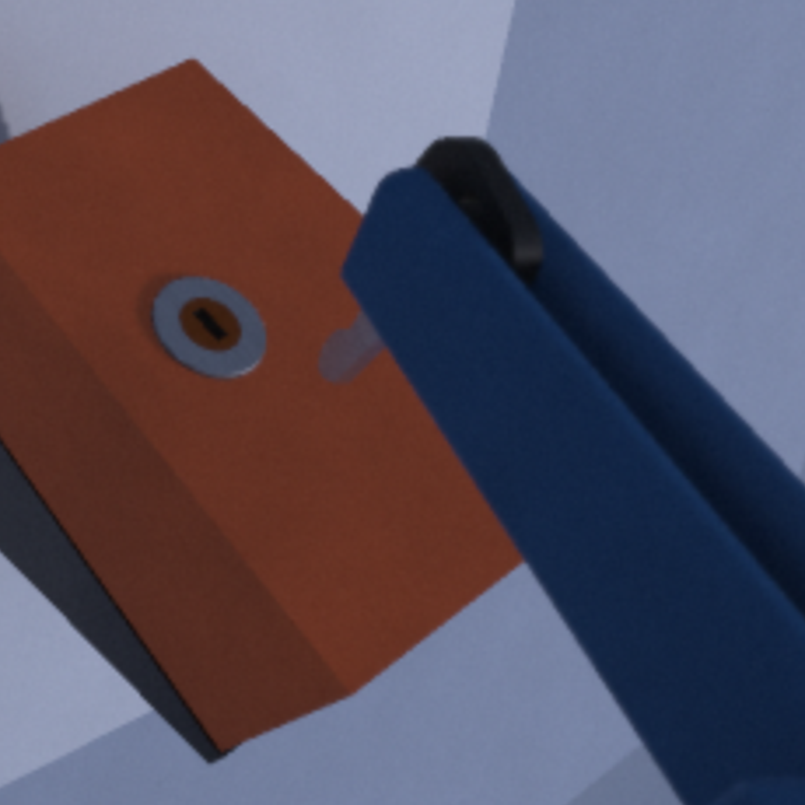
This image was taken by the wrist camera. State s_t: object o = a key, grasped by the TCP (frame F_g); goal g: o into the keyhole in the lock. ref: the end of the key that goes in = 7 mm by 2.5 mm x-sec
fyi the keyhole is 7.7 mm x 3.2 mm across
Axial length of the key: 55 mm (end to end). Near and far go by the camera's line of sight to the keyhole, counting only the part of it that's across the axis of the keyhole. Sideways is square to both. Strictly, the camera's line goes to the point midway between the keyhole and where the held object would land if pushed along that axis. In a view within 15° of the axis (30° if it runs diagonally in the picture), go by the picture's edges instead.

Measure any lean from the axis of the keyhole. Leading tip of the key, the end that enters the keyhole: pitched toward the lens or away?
Away
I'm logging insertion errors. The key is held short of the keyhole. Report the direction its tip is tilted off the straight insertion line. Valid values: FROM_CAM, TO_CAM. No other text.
FROM_CAM
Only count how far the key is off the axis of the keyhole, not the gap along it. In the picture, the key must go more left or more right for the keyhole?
More left
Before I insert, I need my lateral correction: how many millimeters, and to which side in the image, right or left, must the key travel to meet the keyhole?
20 mm, left
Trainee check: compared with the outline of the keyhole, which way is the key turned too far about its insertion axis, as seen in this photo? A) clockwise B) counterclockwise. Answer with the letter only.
A
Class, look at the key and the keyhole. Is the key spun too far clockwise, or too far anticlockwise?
clockwise
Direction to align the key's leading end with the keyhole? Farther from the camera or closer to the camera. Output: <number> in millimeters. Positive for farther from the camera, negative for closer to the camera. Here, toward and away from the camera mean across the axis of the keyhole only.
18
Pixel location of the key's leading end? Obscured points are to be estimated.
[326, 370]
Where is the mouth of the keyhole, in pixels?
[210, 324]
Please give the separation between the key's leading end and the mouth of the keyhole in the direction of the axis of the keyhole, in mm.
34 mm
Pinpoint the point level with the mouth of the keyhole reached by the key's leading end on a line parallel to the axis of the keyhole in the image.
[249, 448]
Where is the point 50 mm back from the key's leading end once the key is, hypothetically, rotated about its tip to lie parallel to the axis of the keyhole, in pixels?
[494, 203]
